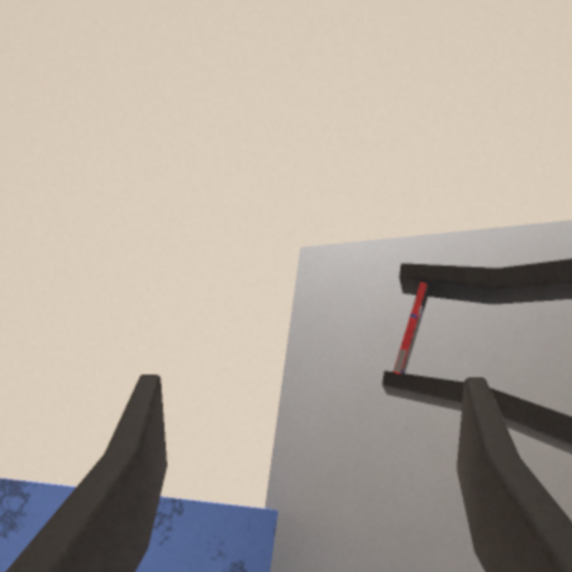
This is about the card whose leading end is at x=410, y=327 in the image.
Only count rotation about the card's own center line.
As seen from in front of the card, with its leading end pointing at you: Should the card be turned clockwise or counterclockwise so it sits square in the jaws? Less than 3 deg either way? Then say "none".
Counterclockwise
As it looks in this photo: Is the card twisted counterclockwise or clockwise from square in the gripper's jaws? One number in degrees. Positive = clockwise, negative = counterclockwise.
+8.2
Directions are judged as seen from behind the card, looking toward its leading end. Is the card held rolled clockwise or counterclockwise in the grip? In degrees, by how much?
8.2 deg counterclockwise
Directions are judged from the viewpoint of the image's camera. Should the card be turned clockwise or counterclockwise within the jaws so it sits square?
Counterclockwise
